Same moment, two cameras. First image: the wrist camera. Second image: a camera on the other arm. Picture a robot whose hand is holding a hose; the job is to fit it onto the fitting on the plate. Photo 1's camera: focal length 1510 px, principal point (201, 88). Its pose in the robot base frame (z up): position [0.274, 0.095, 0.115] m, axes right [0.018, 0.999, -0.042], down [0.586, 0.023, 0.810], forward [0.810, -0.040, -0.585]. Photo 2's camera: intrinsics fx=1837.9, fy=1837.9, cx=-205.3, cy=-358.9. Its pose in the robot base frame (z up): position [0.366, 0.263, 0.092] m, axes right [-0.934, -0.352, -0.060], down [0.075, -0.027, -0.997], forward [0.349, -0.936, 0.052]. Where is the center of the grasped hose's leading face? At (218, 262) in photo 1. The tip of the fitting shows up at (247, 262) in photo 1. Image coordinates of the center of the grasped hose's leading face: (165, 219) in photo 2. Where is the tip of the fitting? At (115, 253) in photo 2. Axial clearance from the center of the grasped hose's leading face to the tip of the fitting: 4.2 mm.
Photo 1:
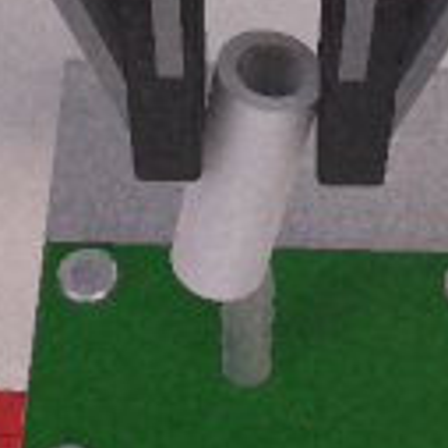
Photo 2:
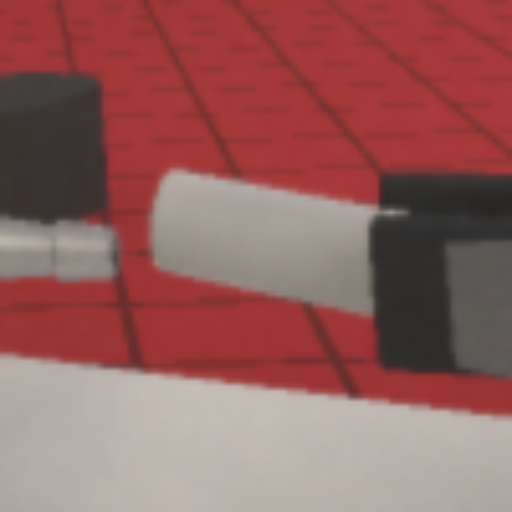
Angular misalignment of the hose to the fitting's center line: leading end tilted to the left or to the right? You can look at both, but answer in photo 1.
Left

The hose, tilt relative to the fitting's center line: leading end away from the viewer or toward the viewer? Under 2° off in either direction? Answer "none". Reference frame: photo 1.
Toward

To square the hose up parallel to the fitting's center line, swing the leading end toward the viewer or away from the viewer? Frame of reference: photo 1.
Away

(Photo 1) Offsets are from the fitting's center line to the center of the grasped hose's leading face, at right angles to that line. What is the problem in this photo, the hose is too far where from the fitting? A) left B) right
A

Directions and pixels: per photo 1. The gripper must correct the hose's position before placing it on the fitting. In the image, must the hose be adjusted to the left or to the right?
To the right

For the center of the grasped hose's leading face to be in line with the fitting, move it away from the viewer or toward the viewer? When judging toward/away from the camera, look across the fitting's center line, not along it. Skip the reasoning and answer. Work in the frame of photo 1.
Away
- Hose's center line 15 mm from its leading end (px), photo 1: (246, 160)
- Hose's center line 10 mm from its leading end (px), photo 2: (273, 241)
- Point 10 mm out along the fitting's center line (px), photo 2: (227, 257)
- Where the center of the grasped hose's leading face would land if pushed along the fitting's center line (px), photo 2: (119, 218)
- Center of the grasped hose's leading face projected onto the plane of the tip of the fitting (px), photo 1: (218, 284)

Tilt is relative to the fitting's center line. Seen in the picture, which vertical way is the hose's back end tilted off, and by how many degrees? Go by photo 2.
Down, 9°

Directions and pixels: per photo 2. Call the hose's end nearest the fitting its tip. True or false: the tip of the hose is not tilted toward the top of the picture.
False
